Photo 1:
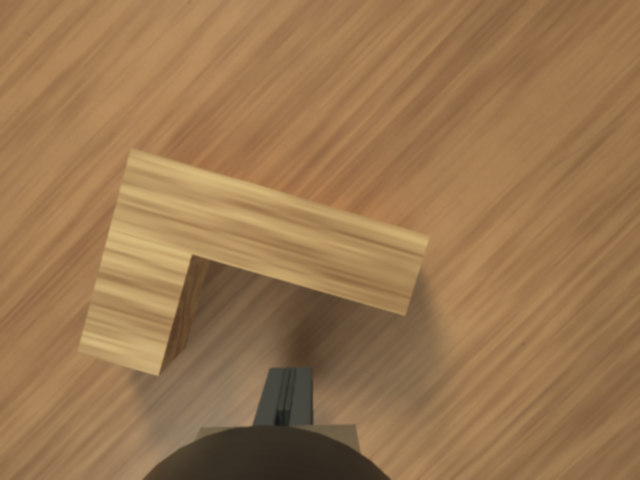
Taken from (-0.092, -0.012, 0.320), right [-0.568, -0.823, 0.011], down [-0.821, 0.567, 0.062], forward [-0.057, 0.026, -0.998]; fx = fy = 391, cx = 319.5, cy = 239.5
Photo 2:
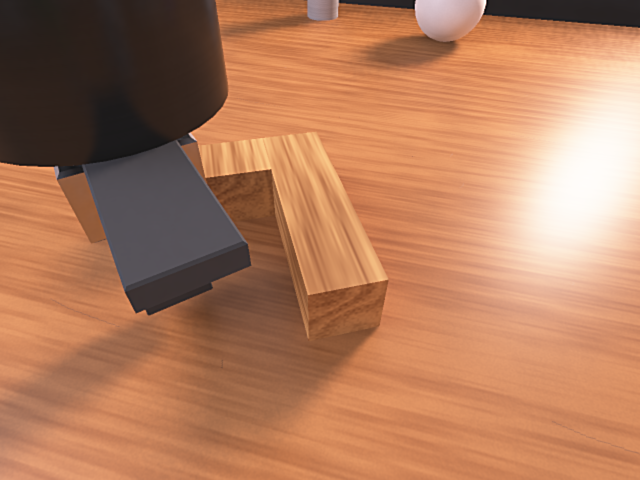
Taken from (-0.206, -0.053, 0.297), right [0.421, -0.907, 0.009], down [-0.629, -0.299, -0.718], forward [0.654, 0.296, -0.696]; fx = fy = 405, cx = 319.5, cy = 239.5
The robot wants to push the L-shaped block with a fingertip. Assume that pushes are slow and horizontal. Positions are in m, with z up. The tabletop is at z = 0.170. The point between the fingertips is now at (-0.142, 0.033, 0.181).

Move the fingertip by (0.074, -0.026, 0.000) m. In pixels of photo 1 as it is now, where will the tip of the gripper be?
(233, 190)

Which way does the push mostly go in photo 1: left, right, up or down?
up

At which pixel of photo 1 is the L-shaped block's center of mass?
(238, 250)

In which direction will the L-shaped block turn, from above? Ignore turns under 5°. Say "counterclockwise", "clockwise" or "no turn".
counterclockwise

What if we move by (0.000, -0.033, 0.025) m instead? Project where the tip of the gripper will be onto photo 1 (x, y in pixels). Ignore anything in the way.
(376, 375)

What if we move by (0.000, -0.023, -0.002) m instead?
(343, 360)

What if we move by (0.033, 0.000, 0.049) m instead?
(198, 383)

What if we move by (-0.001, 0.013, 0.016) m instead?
(258, 446)

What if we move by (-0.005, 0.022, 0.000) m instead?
(249, 443)

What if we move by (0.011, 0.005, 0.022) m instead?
(252, 413)
